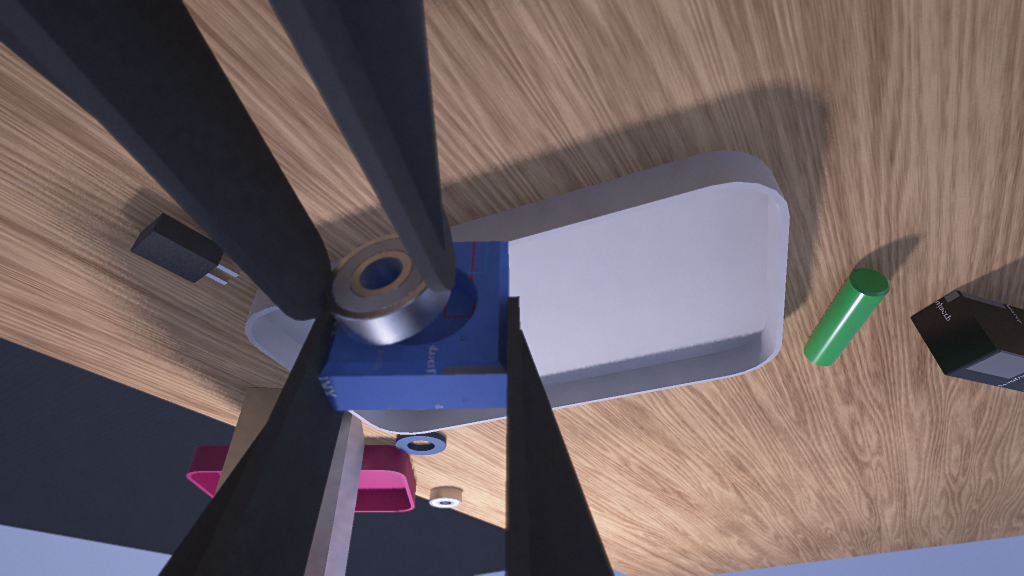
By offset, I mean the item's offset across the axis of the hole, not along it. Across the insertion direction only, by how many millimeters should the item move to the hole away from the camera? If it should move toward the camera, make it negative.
+2.9 mm
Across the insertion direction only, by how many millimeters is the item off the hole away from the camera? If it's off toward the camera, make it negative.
-2.9 mm
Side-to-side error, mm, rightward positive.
-5.6 mm
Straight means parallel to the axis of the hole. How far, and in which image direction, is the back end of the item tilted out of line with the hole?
12° to the left
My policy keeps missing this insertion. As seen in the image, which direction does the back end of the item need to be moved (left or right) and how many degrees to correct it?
Right, 12 degrees
